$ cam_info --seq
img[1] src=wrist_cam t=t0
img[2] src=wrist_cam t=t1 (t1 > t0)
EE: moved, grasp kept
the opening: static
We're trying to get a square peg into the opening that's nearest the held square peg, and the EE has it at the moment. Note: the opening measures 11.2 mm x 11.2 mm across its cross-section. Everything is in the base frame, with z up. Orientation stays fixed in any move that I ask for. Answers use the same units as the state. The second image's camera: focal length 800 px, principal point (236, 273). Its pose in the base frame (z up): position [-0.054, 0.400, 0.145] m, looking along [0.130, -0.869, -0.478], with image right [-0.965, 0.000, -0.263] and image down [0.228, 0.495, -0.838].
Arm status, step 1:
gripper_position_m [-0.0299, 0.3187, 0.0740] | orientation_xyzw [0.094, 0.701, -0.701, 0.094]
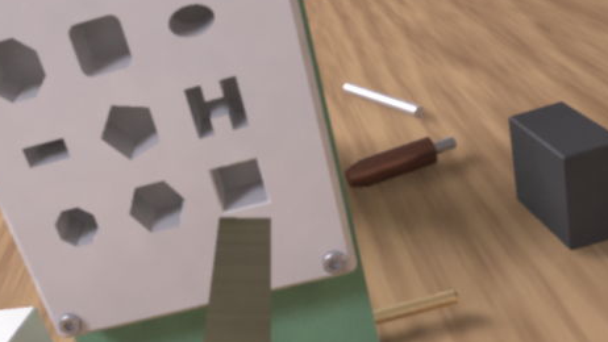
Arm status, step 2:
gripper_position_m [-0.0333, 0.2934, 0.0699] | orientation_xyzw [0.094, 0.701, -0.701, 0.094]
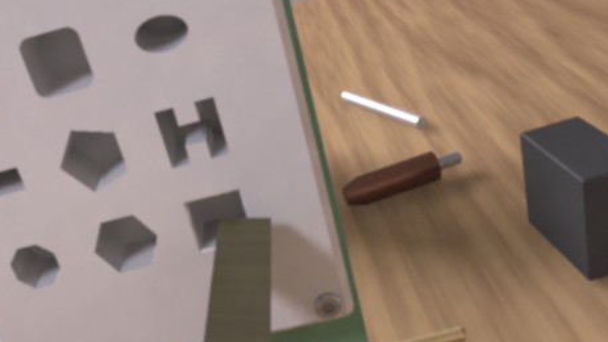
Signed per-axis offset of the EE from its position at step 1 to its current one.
[-0.0034, -0.0253, -0.0041]
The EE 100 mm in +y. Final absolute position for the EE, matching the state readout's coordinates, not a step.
[-0.0333, 0.3934, 0.0699]
